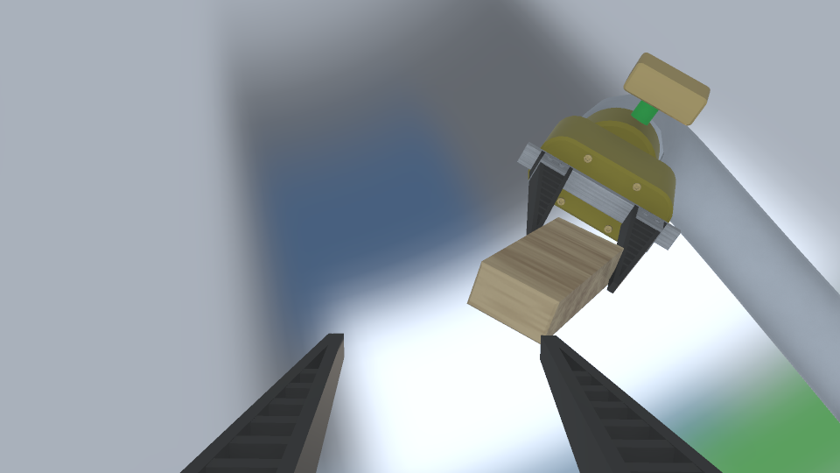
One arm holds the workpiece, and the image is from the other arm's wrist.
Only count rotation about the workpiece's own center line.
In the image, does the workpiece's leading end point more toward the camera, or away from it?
Toward
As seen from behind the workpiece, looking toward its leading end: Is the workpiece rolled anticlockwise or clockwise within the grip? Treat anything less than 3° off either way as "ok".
Clockwise
